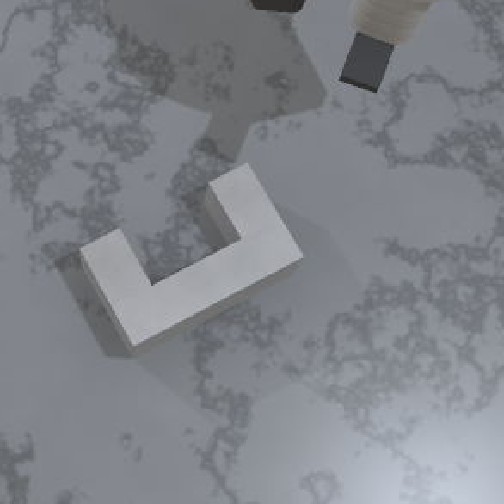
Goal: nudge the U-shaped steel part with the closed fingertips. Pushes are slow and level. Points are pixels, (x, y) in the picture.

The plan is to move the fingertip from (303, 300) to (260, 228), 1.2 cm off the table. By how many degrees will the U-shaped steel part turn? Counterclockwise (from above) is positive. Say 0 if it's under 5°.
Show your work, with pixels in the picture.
In the picture, it goes mostly up.
The center of mass is at (194, 270).
The push's line passes right of the center of mass.
Pushing up, right of the center of mass, turns it counterclockwise.
Answer: 28
